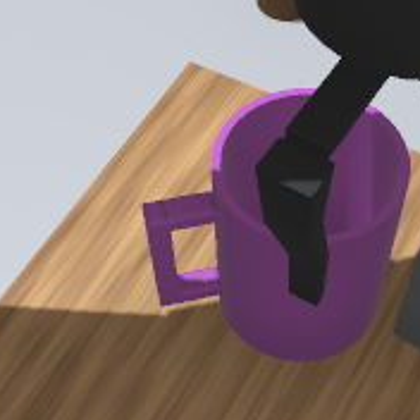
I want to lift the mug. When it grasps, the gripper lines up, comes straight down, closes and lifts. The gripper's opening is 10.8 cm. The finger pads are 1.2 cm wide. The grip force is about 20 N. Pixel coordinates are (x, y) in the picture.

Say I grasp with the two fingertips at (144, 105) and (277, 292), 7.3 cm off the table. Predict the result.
It's held firmly, and lifts cleanly.
